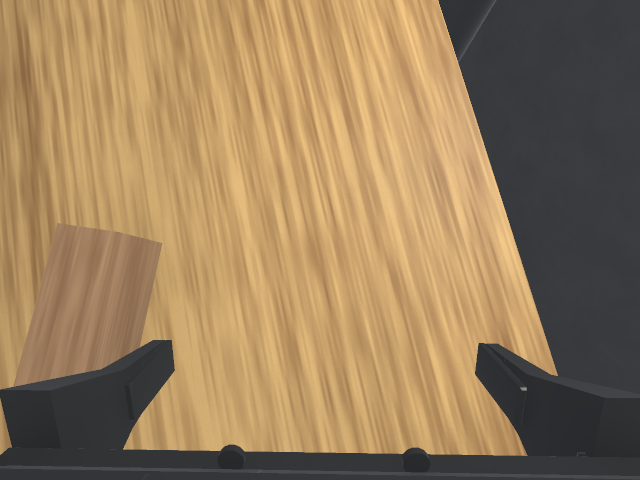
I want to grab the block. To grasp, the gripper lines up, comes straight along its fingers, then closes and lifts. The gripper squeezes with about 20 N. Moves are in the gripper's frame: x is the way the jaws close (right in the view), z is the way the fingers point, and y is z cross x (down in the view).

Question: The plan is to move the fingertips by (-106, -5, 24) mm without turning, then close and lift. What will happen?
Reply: It's held firmly, and lifts cleanly.

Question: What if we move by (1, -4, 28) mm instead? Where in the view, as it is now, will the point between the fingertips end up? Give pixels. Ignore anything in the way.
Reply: (327, 311)

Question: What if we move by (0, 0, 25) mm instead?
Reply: (324, 322)

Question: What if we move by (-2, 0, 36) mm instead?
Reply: (319, 311)
